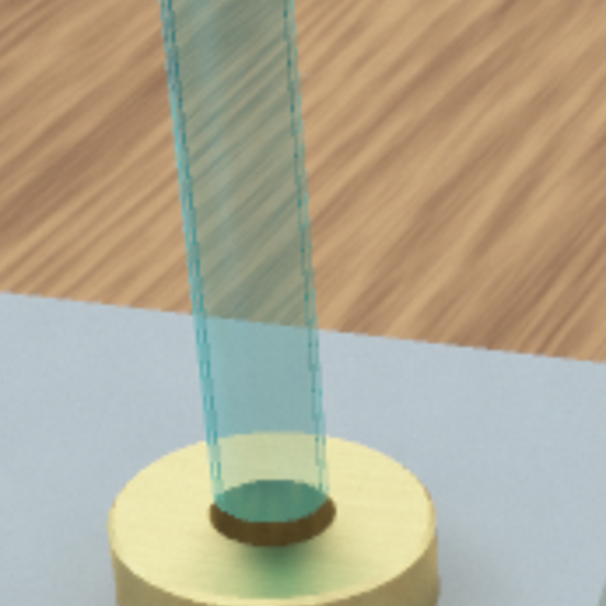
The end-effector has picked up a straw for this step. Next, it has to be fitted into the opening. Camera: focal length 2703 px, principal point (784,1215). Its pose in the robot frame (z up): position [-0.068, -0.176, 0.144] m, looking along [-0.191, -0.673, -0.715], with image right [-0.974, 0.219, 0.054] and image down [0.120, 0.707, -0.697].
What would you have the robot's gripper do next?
It's lined up and straight, so push it straight in.
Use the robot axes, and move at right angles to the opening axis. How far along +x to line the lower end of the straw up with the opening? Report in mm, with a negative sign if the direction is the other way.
0.0
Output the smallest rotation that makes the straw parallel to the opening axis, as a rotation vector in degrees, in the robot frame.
[0, 0, 0]
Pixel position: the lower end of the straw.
(270,491)
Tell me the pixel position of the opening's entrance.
(272,512)
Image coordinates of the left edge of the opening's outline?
(208,515)
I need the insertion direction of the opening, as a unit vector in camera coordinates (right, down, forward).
[-0.05, 0.70, 0.71]
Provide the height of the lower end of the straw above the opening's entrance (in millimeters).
1.5
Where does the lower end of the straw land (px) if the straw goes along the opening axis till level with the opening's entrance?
(272,512)
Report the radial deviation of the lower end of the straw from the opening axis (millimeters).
0.1
